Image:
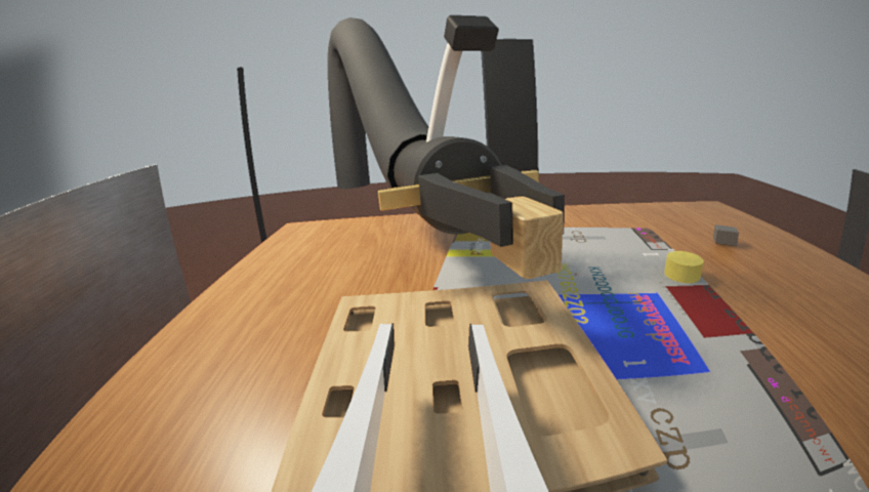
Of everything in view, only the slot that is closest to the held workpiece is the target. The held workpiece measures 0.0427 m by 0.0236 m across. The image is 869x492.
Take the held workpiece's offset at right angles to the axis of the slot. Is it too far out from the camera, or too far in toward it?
Too far in toward the camera, 15 mm.

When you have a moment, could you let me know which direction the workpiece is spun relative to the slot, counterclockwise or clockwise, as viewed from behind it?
Counterclockwise

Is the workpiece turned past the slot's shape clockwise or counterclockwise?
counterclockwise

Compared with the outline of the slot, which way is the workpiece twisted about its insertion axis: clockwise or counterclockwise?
It's twisted counterclockwise.

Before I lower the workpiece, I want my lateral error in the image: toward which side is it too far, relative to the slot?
The right.

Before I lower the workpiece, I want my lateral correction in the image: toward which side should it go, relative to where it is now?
The left.
